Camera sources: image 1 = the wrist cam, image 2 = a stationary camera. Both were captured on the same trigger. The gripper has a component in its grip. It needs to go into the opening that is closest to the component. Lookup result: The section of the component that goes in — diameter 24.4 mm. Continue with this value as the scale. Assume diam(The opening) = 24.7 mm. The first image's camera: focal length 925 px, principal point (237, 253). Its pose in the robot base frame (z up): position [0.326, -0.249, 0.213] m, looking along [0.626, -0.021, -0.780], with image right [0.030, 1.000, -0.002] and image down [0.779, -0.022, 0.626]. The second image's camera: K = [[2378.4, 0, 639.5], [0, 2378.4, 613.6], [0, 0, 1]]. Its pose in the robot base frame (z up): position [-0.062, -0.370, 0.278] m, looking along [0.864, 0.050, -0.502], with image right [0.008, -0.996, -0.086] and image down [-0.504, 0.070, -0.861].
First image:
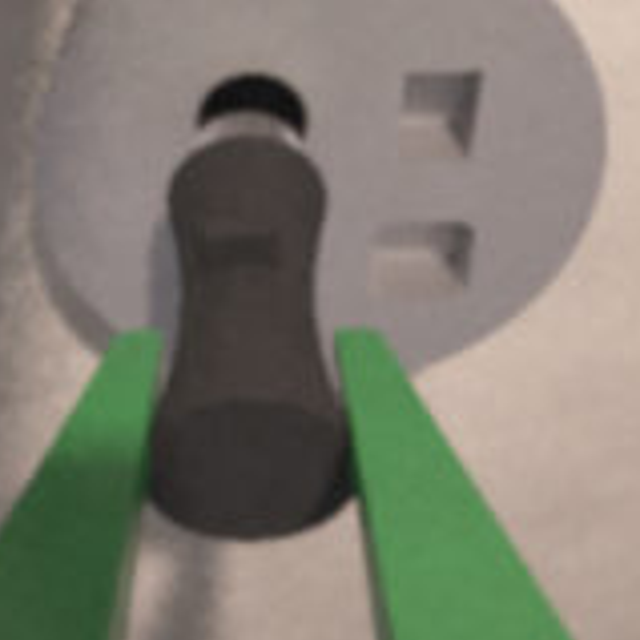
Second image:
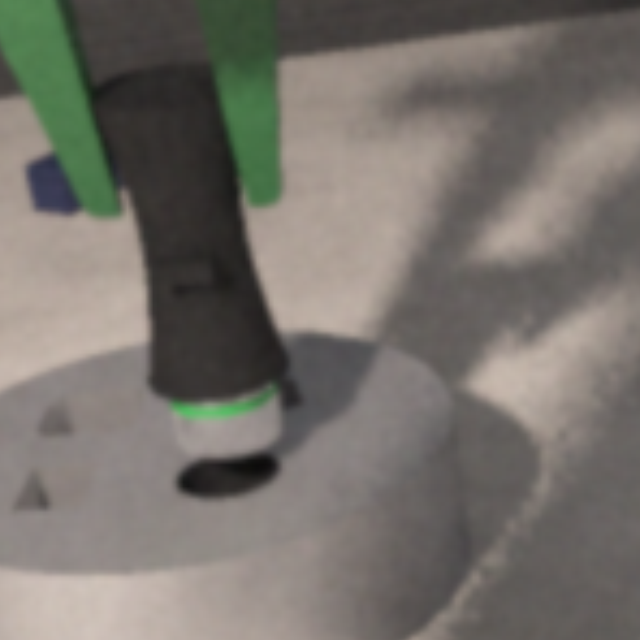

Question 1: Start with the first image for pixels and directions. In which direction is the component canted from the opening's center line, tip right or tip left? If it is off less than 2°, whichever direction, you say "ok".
ok
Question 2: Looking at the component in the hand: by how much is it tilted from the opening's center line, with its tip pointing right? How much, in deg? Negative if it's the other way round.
0
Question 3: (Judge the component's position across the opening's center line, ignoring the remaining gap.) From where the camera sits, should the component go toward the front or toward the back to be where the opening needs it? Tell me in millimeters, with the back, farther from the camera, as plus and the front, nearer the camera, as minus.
-4.7 mm
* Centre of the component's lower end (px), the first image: (246, 160)
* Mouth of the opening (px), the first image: (252, 122)
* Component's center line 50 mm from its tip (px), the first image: (248, 318)
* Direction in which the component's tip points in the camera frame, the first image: [0.00, -0.63, 0.78]
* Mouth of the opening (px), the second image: (228, 474)
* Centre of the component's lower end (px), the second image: (231, 435)
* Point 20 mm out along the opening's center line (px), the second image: (212, 396)
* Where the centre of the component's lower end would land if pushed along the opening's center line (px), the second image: (237, 464)
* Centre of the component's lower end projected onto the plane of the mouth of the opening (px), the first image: (246, 141)
